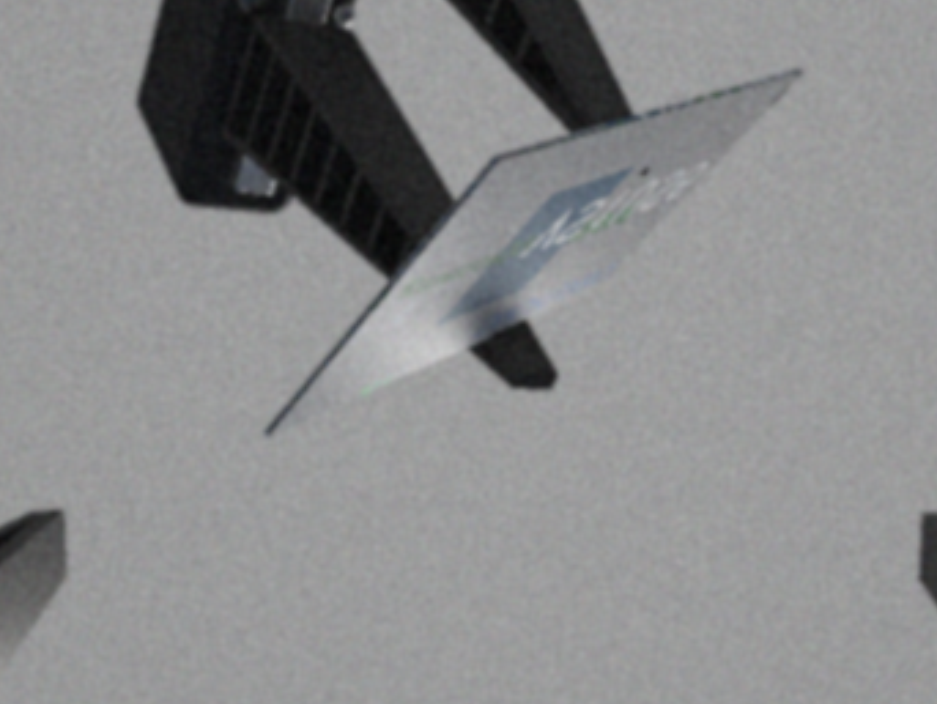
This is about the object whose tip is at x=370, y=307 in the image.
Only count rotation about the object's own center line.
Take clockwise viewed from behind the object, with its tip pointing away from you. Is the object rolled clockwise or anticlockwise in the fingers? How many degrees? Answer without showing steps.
18° anticlockwise
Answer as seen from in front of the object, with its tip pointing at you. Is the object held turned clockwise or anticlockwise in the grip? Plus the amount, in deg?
18° clockwise
